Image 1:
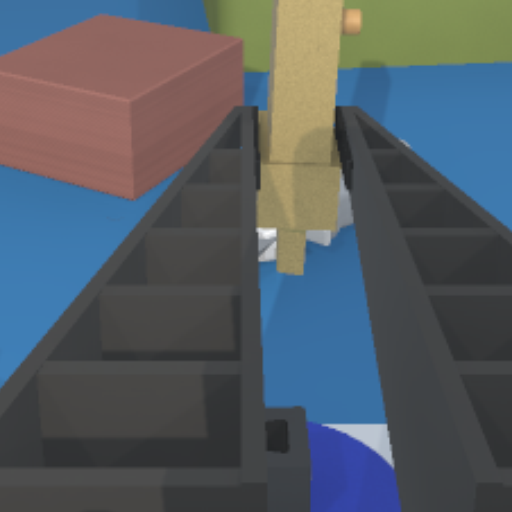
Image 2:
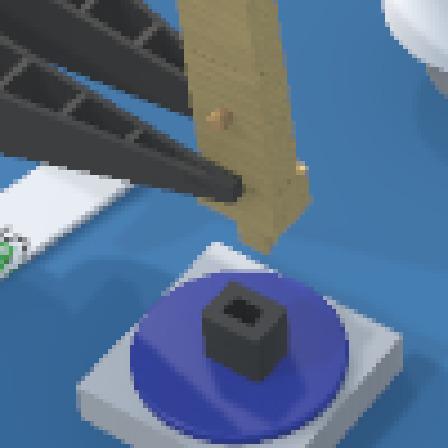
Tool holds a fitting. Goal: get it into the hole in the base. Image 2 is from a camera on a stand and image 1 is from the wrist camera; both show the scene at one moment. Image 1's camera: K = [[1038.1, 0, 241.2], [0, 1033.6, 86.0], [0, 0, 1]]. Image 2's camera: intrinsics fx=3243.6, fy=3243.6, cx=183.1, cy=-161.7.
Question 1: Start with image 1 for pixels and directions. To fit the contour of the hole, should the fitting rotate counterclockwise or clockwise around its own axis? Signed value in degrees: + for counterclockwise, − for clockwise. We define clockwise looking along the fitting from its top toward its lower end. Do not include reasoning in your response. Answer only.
1
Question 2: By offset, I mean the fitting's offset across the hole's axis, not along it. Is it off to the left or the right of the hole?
right
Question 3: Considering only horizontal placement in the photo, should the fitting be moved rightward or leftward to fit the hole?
It should be moved leftward.
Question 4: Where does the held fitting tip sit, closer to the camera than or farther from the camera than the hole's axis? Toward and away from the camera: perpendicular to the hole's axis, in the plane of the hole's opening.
Farther
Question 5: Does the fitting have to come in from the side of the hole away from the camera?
Yes
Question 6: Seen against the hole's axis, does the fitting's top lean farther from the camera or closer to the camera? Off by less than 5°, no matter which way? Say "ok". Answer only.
ok
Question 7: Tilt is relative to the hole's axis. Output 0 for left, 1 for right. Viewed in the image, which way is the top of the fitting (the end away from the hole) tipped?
1
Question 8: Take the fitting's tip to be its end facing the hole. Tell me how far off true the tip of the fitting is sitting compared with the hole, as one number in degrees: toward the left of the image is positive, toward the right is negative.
2°
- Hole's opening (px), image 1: (272, 435)
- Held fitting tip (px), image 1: (289, 263)
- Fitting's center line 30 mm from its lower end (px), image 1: (301, 72)
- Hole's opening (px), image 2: (243, 311)
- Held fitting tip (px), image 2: (259, 242)
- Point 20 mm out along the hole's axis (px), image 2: (238, 238)
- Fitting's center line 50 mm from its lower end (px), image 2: (232, 48)
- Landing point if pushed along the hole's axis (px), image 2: (266, 335)
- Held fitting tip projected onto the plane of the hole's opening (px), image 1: (287, 405)
